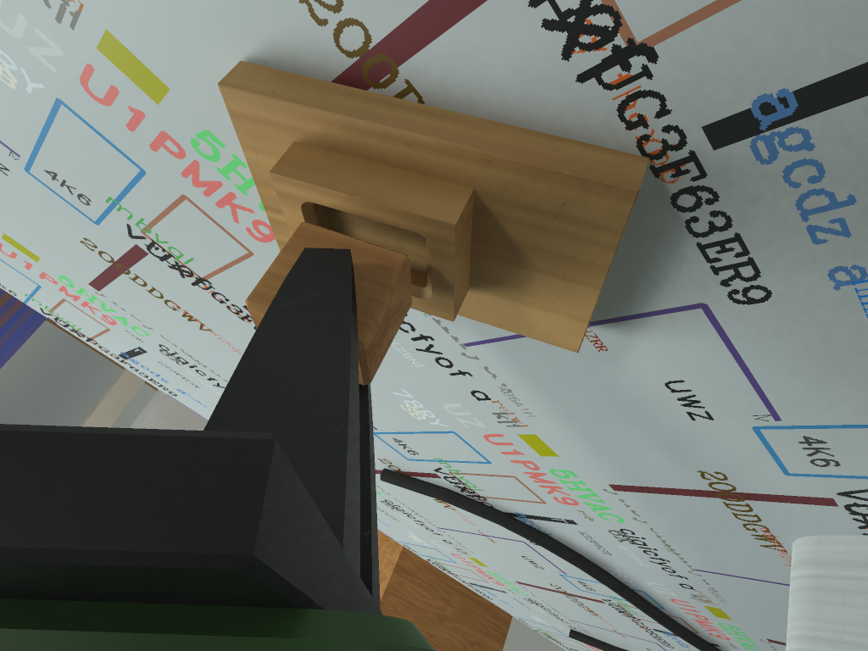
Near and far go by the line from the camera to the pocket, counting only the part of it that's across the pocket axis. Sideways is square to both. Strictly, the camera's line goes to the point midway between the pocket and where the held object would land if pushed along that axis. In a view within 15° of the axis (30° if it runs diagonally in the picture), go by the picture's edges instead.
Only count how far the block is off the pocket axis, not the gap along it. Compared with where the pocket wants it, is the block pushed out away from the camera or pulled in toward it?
Pushed out
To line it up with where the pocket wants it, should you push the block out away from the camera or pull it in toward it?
Pull in
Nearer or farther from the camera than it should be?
farther
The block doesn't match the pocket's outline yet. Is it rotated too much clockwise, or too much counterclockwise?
It's rotated too much clockwise.
